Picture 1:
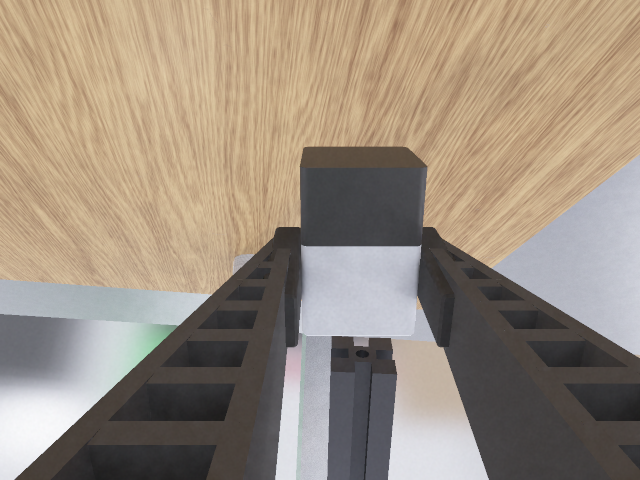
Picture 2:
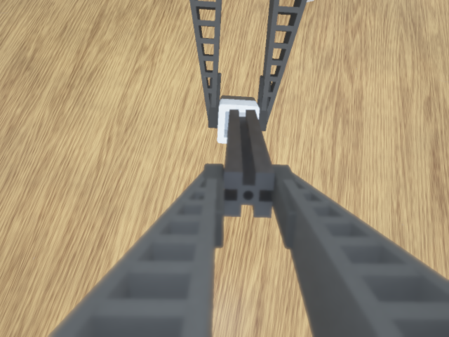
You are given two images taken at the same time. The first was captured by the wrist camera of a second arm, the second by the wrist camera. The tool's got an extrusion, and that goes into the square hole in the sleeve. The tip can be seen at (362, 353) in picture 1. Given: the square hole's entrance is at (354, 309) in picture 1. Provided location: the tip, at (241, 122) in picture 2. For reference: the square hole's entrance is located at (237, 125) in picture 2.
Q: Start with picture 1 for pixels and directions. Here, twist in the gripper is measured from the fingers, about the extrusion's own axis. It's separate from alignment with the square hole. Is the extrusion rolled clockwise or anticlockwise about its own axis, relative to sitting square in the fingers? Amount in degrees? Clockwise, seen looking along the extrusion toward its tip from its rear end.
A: 0°

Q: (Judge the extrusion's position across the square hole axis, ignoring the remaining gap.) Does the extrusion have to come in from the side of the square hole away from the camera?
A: No

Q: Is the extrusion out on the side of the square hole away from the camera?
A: No

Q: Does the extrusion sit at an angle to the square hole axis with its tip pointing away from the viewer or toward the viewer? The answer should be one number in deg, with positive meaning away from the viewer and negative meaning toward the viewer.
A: 0

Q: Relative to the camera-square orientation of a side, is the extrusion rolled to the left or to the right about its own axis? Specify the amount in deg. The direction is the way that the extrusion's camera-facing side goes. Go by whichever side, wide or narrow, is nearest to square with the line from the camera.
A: right, 4°

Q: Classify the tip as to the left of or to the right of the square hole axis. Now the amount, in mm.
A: right, 2.1 mm
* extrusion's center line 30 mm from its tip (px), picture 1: (356, 451)
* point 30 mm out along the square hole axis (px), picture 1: (351, 410)
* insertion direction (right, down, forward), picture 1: [0.00, -0.94, -0.35]
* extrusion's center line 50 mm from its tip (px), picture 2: (244, 147)
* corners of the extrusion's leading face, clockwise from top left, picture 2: (229, 109), (255, 109), (254, 134), (228, 134)
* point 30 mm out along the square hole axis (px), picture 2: (239, 138)
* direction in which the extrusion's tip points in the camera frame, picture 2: [0.03, -0.35, 0.93]
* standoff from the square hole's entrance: 9.6 mm
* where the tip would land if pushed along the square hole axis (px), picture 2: (241, 118)
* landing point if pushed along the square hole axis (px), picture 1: (363, 318)
